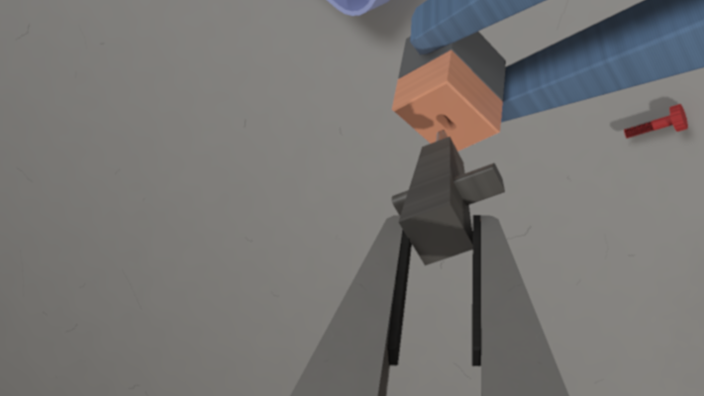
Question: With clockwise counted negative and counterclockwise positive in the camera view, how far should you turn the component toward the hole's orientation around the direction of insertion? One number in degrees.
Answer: +13°
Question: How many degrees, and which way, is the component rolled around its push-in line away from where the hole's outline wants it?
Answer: 13° clockwise.
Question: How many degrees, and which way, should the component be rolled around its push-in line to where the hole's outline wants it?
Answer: 13° counterclockwise.
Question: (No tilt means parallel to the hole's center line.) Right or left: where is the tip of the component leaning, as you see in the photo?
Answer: left
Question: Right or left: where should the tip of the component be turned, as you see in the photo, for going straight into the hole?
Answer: right
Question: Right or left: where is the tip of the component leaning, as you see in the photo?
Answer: left
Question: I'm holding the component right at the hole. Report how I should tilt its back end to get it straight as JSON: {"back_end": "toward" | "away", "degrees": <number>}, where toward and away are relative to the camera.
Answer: {"back_end": "away", "degrees": 18}
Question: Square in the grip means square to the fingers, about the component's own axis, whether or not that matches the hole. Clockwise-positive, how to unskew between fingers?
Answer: +24°
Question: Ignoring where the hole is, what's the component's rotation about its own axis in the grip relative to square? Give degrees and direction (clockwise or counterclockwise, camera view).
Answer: 24° counterclockwise
